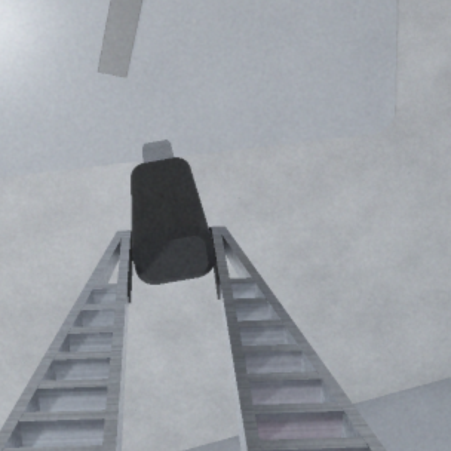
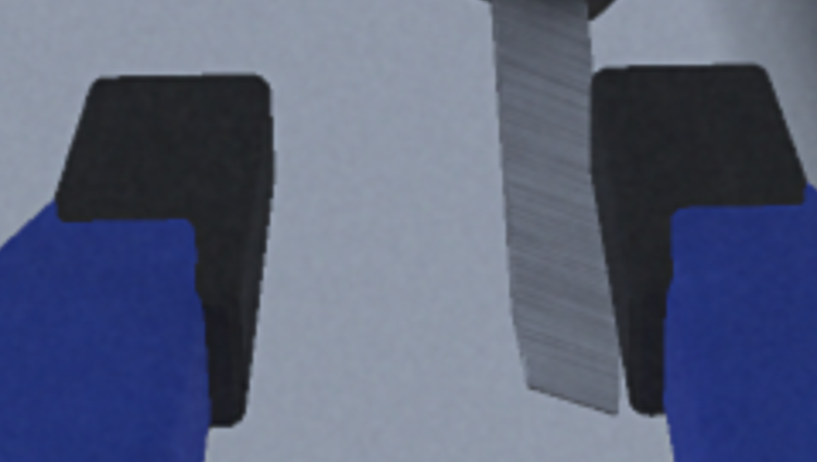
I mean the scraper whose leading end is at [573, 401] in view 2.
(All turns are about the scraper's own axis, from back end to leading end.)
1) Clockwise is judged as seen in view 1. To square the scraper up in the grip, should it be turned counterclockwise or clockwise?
Clockwise
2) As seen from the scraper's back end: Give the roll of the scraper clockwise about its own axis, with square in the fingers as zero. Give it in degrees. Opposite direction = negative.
-7
